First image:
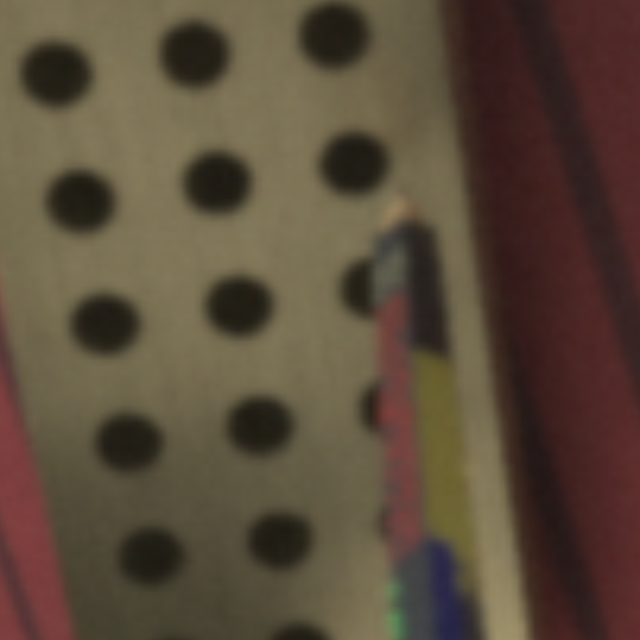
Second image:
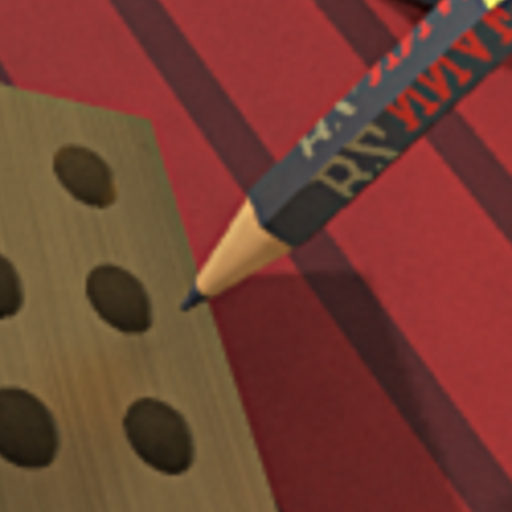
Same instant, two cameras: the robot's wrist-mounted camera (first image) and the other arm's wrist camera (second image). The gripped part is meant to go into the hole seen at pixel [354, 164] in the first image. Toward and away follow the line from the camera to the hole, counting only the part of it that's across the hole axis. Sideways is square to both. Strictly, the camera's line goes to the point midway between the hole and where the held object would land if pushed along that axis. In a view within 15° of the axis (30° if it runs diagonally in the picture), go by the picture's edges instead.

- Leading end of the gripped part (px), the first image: (402, 190)
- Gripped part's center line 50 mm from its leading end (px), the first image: (420, 403)
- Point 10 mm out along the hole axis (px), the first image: (356, 199)
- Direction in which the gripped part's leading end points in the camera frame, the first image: [0.00, -0.31, 0.95]
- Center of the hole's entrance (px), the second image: (120, 298)
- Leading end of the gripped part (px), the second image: (183, 308)
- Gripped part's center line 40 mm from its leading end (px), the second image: (450, 54)
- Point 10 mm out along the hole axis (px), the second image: (176, 242)
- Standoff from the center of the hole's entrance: 3 mm
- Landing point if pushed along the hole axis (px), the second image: (166, 325)
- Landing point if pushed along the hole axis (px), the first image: (401, 179)

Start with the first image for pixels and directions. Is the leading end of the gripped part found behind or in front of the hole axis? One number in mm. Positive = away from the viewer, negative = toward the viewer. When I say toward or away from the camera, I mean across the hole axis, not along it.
+2

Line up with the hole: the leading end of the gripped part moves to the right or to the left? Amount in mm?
Left, 5 mm

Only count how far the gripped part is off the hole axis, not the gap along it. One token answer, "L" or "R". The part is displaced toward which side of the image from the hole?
R
